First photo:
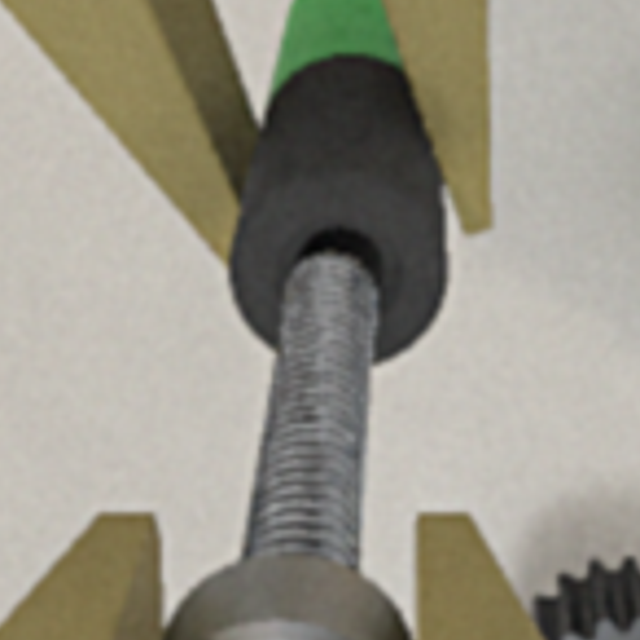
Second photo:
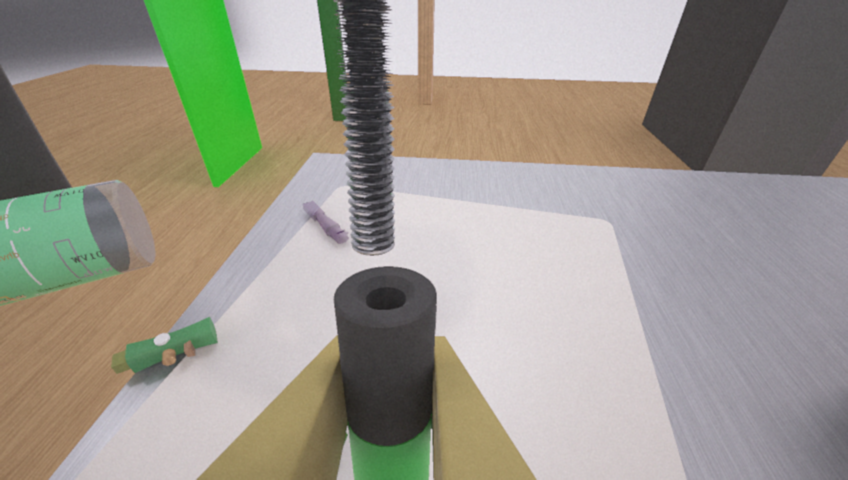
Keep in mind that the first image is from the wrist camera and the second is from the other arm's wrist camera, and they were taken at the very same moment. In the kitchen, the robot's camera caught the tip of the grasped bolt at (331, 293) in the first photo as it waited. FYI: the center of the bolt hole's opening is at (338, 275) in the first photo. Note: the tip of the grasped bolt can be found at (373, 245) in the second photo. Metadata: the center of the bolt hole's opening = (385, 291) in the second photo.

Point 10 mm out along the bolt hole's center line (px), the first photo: (331, 344)
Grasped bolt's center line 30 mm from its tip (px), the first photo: (297, 582)
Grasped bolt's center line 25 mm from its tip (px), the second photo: (364, 33)
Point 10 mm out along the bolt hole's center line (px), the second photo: (383, 233)
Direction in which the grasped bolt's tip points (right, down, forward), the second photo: [-0.03, 0.89, 0.46]
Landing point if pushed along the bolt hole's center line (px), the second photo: (376, 305)
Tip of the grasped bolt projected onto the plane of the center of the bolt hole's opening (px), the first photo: (337, 229)
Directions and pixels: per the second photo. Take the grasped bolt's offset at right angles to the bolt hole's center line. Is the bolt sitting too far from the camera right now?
No
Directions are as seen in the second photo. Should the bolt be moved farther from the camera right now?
Yes
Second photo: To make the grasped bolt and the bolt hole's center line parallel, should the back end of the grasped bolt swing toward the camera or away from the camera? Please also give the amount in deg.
0 degrees
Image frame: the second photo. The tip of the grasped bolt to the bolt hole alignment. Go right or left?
Right
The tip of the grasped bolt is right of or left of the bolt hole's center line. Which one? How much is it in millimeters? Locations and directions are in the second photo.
Left, 1 mm
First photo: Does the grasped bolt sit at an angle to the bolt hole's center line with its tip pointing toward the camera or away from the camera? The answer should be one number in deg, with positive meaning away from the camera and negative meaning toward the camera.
0
